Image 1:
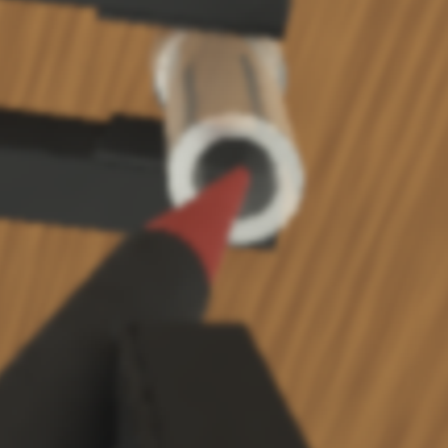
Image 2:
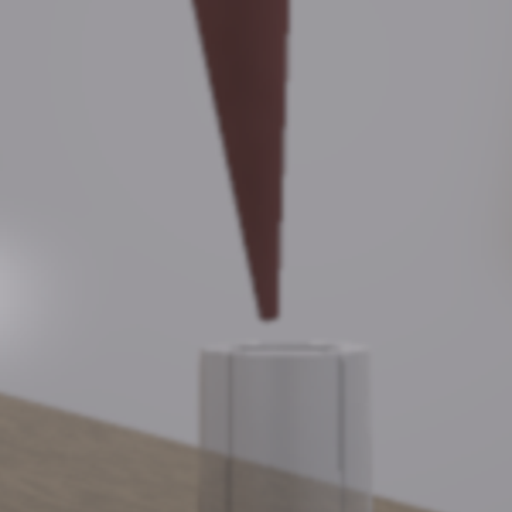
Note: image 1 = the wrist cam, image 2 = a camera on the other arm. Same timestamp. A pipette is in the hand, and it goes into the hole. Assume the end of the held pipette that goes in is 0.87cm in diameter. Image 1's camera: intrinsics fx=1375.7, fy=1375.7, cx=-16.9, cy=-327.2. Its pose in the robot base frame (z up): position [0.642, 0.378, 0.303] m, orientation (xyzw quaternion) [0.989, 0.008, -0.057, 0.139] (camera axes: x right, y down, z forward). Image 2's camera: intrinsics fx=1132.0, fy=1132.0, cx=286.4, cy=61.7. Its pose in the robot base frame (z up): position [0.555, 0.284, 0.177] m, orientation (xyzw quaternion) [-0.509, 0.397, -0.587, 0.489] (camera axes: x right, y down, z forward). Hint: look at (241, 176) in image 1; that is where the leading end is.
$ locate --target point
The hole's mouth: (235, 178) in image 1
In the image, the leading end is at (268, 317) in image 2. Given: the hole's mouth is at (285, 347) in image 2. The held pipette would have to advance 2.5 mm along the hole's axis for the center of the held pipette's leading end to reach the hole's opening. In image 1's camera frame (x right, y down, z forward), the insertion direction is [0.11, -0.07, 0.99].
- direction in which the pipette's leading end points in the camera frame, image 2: [0.08, 0.99, 0.14]
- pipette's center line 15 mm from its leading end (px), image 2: (254, 148)
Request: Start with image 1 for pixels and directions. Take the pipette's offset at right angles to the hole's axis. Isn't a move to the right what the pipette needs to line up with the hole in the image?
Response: No
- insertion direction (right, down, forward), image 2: [0.00, 0.99, -0.17]
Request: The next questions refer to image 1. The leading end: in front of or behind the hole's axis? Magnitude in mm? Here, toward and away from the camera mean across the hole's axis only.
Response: in front, 1 mm
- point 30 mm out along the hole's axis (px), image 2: (285, 5)
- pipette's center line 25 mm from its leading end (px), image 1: (177, 258)
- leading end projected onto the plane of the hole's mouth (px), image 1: (240, 166)
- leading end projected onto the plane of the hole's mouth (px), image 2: (268, 347)
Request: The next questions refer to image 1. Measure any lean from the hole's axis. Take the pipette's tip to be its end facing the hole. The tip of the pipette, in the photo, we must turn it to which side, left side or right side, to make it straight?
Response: left
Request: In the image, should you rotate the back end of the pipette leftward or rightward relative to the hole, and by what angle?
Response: Rightward, 16.6°
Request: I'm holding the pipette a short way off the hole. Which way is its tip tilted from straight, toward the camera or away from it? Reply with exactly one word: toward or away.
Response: away
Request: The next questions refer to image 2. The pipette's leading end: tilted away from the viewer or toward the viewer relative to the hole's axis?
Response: away
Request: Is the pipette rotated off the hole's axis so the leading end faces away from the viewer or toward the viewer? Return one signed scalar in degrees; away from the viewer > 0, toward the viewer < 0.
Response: 18.0
